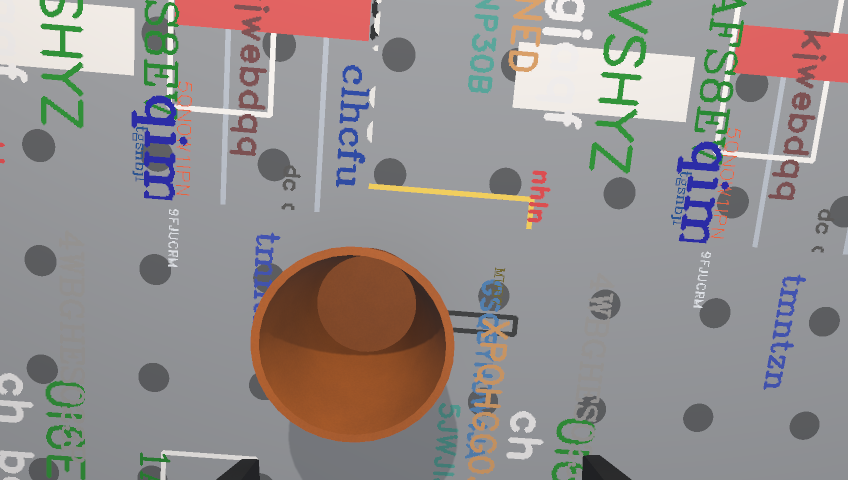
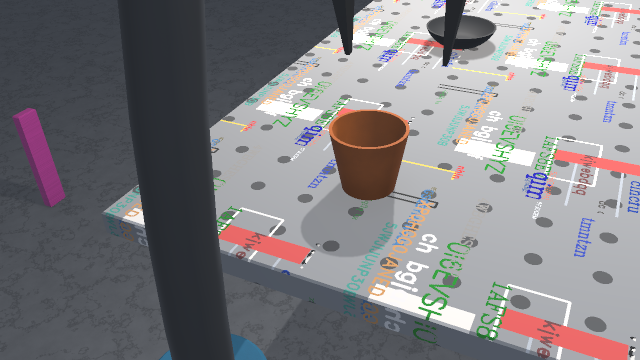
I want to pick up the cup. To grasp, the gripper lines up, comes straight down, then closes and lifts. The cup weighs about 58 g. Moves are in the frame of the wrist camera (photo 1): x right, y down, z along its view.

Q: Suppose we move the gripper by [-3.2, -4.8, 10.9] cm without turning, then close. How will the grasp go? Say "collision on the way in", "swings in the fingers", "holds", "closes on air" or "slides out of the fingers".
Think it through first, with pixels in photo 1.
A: Open fingertips: [255, 273] and [449, 272]
Their height above the table: 3.8 cm
Way in: clear.
The fingers overlap it by 3.4 cm from their tips.
Width at the pads: 7.7 cm
Once gripped, the pads press on it about 20° from head-on.
Weight: about 58 g
Center of mass: [361, 320], 2.4 cm horizontally from the middle of where it's gripped
The pads can hold that.
Answer: holds

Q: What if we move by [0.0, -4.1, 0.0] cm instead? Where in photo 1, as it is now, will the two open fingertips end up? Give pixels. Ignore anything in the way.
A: [259, 324] and [582, 321]

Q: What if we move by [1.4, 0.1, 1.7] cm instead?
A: [322, 456] and [615, 452]
